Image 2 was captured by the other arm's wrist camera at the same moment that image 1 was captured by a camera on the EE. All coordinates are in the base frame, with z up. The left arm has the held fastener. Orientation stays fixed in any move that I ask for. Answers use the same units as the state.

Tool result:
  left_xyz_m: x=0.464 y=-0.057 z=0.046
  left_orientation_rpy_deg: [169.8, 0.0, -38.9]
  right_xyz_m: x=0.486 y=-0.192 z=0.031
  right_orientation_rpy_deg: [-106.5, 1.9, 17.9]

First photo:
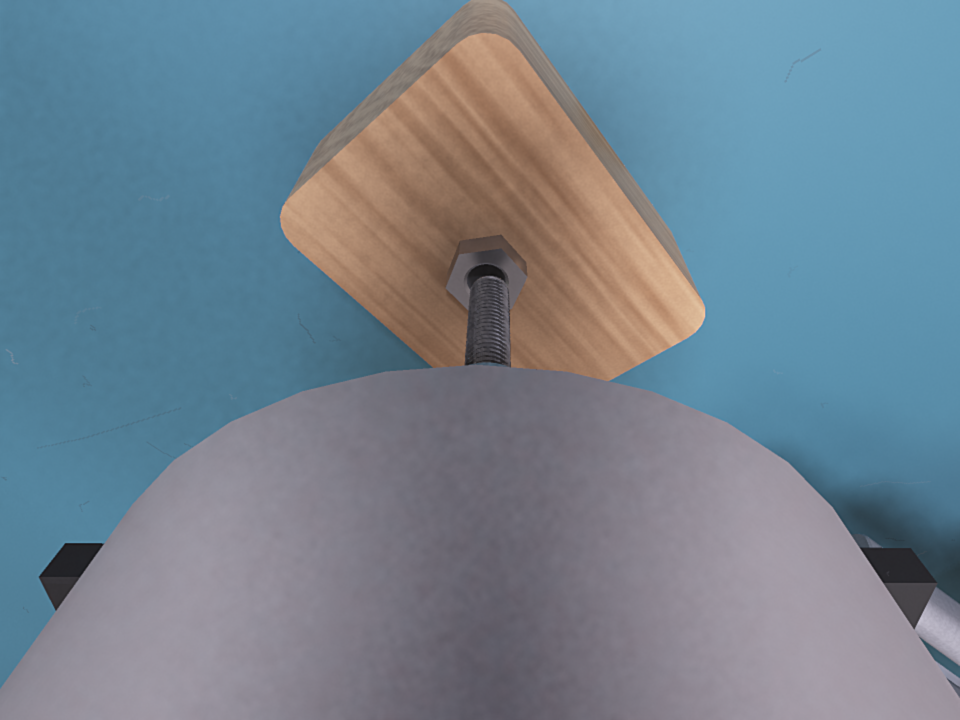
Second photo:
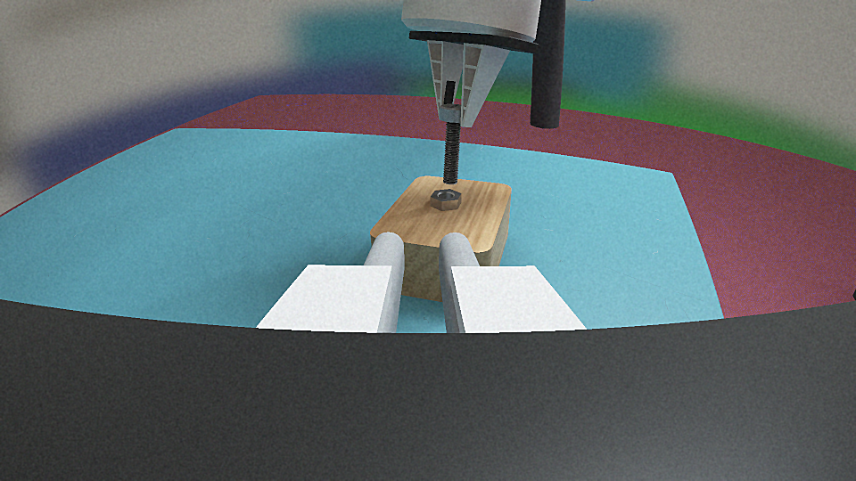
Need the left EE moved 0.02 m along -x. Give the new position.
x=0.444 y=-0.057 z=0.046
